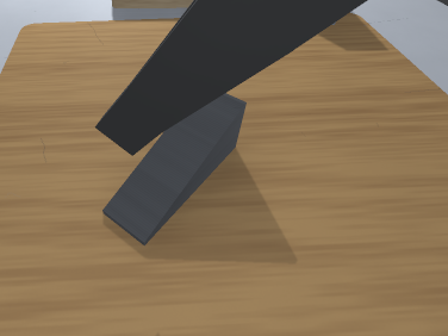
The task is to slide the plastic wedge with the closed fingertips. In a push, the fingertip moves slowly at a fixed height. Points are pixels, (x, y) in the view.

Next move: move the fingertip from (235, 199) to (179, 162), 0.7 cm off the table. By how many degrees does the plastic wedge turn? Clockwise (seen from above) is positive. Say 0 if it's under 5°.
30
